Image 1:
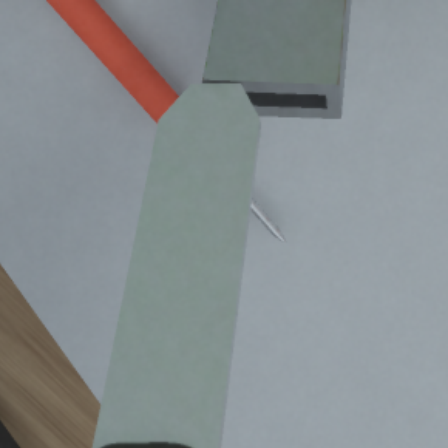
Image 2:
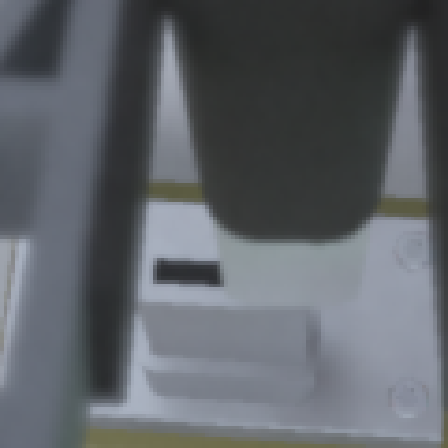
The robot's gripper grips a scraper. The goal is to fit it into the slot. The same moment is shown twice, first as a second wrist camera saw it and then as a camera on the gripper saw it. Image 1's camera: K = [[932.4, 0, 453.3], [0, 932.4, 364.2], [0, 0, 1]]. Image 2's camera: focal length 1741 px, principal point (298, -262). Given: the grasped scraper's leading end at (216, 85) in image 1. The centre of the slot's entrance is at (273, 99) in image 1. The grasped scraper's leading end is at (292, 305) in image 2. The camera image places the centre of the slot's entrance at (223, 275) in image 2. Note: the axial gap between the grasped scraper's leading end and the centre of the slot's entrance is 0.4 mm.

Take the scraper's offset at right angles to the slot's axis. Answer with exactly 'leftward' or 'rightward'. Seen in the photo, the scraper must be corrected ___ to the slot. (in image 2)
leftward

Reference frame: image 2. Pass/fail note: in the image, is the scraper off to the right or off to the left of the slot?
Off to the right

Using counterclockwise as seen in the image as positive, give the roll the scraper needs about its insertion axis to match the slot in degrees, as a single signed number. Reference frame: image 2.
-2.8

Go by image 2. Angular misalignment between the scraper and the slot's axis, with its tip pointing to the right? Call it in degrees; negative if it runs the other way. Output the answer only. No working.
0.8

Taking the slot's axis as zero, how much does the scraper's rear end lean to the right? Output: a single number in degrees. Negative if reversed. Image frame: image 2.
-0.8

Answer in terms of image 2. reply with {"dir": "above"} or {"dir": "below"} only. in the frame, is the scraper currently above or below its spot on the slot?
{"dir": "below"}

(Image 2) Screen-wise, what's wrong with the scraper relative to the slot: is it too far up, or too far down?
It's too far down on the screen.
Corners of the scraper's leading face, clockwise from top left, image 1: (190, 83), (240, 83), (241, 86), (191, 86)
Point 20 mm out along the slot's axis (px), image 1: (260, 195)
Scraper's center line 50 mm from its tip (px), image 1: (171, 358)
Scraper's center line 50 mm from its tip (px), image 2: (292, 204)
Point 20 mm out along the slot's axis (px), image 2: (220, 237)
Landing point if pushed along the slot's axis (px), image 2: (292, 306)
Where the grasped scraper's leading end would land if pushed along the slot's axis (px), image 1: (216, 83)

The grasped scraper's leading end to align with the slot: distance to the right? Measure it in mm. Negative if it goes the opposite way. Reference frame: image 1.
9.0
